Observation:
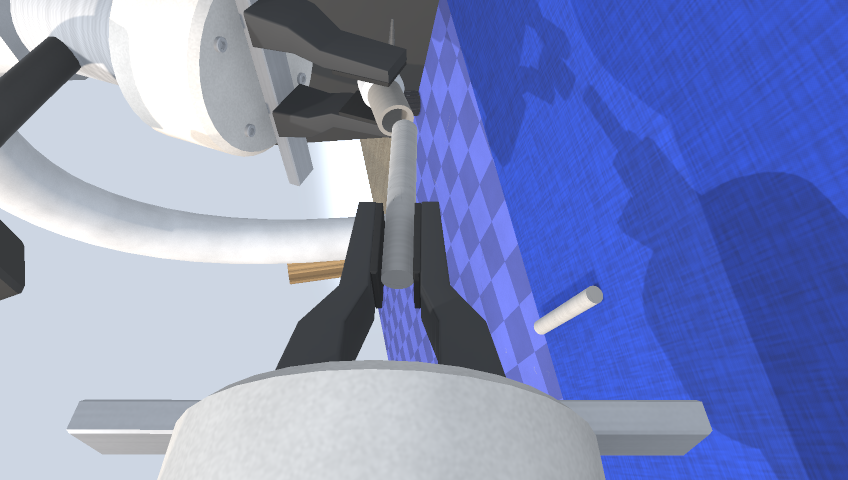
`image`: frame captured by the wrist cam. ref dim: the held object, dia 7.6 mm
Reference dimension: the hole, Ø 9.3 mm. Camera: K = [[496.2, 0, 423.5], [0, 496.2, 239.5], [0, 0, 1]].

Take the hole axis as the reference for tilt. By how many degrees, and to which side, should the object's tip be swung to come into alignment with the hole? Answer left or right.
16 degrees, left

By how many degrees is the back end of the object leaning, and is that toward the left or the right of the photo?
16°, toward the left.

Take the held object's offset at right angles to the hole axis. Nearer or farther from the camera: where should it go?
farther

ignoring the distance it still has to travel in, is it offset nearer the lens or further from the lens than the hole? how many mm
nearer the lens, 5.0 mm

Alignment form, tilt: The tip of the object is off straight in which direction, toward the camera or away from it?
The tip is off straight by 6° away from the camera.

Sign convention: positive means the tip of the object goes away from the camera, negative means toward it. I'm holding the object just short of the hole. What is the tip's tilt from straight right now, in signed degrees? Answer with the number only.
6
